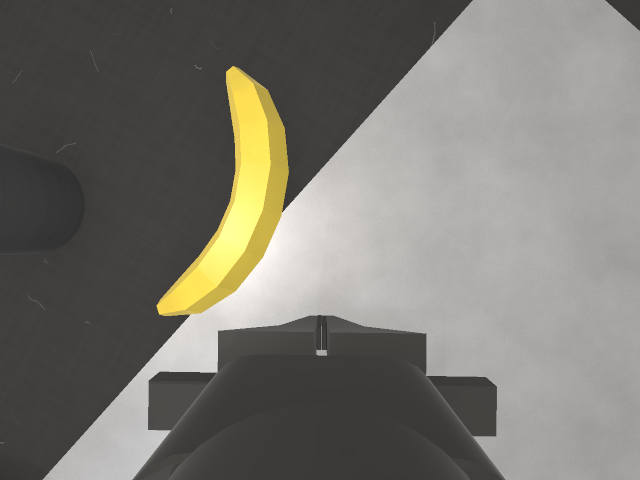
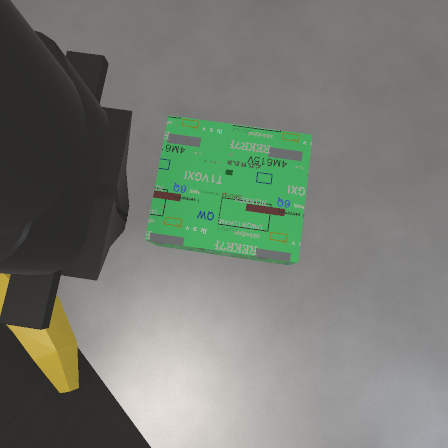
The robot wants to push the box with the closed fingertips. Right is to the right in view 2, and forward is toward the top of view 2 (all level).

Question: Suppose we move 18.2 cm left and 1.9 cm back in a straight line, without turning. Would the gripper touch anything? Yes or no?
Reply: Yes
